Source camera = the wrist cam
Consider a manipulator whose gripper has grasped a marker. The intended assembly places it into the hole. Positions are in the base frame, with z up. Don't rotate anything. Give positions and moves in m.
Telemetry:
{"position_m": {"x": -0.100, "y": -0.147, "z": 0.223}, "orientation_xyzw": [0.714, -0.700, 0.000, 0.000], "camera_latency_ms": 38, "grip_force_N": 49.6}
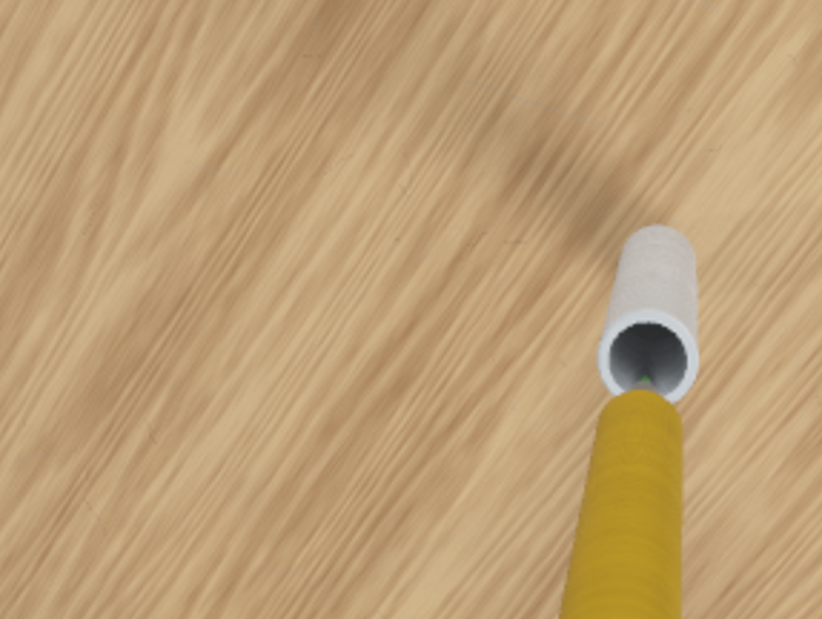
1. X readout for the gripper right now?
-0.100 m
